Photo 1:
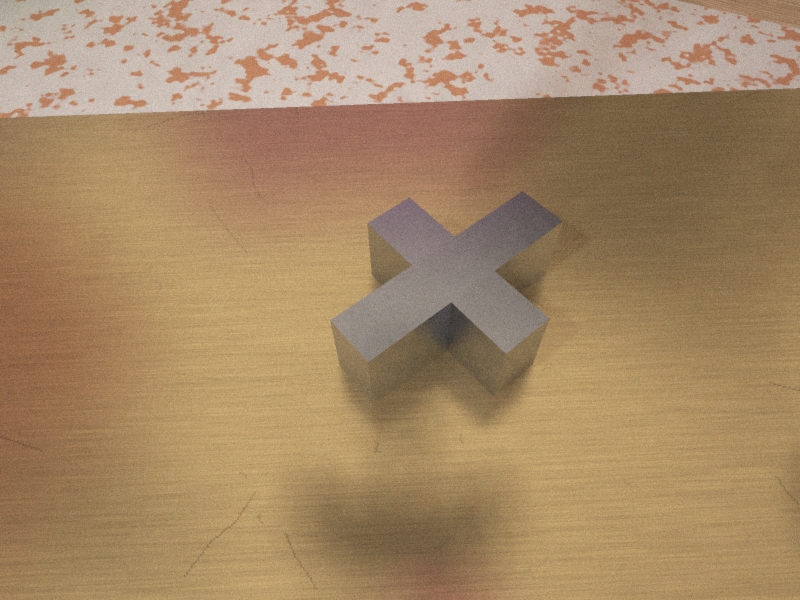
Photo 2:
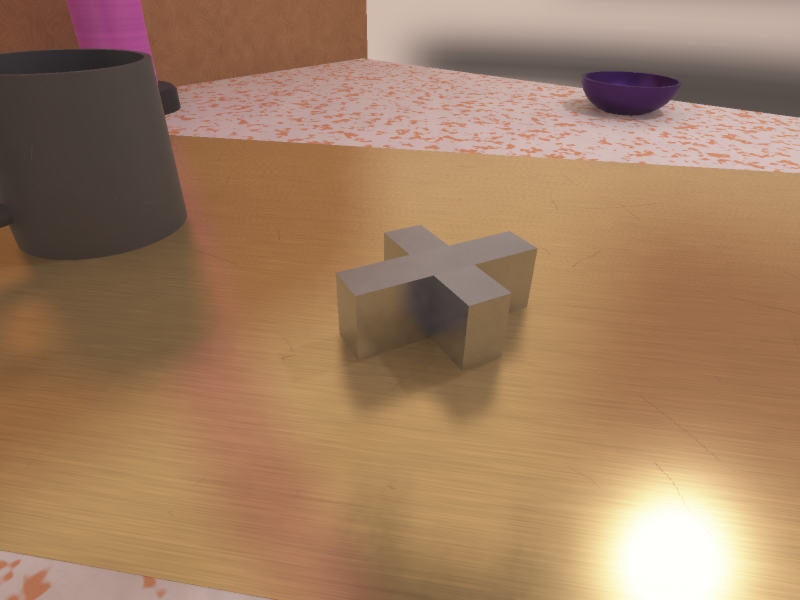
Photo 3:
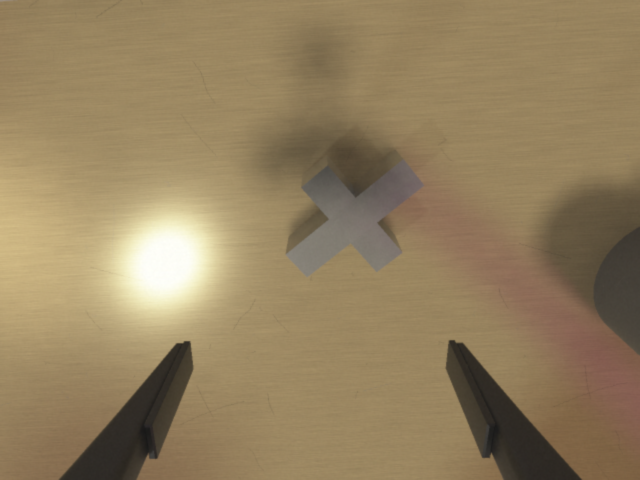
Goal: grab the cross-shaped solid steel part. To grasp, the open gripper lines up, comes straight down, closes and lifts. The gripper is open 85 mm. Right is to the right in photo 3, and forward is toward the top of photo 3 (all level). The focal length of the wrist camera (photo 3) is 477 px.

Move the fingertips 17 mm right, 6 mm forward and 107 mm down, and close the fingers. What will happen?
It's held firmly, and lifts cleanly.
